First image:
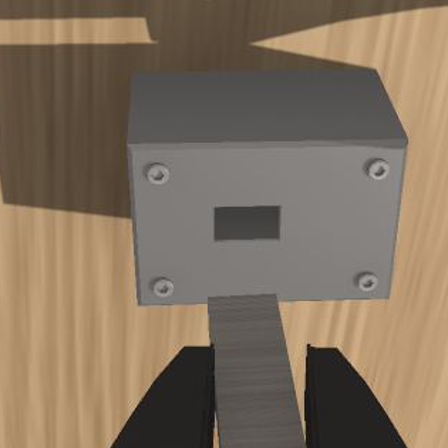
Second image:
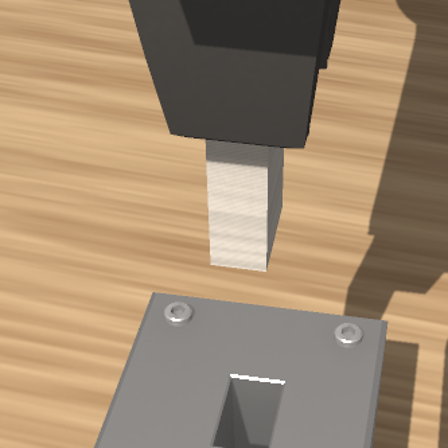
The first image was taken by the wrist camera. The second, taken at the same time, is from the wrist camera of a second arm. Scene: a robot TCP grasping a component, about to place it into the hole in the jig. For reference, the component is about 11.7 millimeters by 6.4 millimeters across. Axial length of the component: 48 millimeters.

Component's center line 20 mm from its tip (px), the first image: [252, 383]
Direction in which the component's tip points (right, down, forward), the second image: [-0.04, 0.64, 0.77]
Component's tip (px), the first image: [242, 310]
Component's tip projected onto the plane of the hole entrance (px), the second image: [251, 397]
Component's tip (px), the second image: [247, 235]
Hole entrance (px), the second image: [248, 412]
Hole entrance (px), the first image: [246, 224]
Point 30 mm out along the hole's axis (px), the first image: [258, 313]
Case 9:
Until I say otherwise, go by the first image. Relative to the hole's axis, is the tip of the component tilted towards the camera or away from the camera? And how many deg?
1° away
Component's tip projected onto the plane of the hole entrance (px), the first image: [232, 225]
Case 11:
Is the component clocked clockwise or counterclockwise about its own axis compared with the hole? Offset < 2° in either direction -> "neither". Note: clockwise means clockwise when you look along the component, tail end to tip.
neither
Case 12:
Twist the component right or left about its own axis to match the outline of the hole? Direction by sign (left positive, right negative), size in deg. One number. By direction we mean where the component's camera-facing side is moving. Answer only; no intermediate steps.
-1
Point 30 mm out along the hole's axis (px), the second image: [244, 242]
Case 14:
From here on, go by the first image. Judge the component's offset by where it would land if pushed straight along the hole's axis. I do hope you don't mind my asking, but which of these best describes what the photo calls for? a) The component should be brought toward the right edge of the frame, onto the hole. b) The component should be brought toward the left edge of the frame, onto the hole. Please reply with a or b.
a
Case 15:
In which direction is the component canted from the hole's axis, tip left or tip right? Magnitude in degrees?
1° left
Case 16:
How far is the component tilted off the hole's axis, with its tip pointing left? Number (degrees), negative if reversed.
+1
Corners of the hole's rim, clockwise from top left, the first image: [214, 208], [279, 206], [278, 239], [214, 241]
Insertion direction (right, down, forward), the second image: [-0.02, 0.65, 0.76]
